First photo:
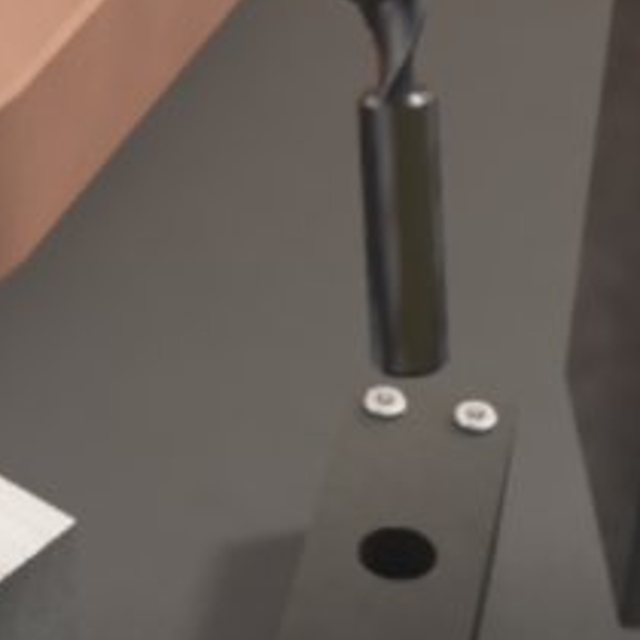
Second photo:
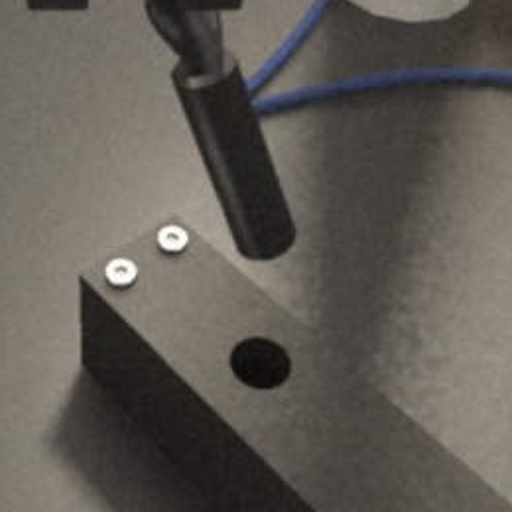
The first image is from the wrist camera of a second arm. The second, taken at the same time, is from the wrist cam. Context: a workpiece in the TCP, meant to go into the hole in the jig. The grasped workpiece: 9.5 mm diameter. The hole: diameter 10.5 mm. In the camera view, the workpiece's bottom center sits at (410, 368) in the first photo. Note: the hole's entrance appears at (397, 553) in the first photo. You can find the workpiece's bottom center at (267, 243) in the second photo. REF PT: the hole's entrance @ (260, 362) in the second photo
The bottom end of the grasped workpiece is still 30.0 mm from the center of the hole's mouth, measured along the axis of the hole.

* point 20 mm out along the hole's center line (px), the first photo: (410, 437)
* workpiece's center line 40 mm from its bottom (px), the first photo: (393, 41)
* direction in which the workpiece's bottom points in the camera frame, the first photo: [0.09, 0.90, 0.42]
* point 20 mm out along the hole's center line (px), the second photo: (271, 286)
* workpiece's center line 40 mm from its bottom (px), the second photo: (189, 27)
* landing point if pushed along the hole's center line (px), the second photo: (251, 362)
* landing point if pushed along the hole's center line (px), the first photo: (390, 546)

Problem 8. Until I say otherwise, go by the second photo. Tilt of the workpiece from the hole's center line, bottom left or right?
right

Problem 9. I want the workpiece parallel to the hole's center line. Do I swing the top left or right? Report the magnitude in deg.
right, 20.9 degrees

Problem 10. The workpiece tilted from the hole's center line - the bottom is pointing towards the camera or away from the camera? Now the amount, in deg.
towards, 2.7 degrees

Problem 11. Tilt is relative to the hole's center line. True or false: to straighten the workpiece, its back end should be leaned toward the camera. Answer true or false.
true

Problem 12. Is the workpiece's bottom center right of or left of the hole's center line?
left

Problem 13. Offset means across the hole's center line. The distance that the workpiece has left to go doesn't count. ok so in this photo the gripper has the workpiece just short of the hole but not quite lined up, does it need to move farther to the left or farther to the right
farther to the right

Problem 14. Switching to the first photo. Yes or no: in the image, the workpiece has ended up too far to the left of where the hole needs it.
Yes
